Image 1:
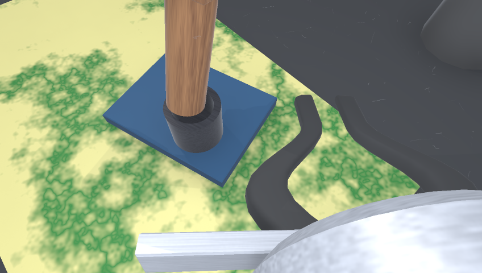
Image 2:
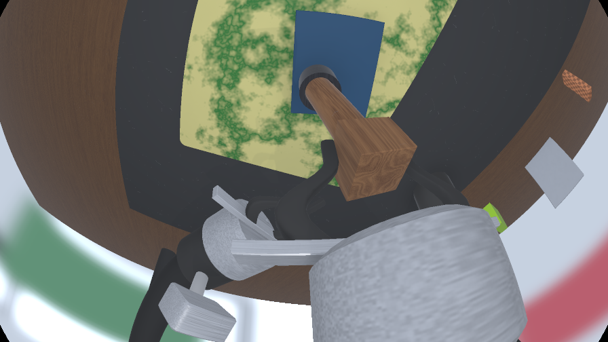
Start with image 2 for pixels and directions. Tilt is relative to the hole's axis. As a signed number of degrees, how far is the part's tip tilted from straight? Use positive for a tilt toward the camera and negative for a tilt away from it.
+7.9°

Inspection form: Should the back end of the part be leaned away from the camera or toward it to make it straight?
The back end should be leaned 7.9° toward the camera.

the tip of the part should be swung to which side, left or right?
right

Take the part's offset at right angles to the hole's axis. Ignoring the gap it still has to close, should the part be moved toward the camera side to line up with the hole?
No
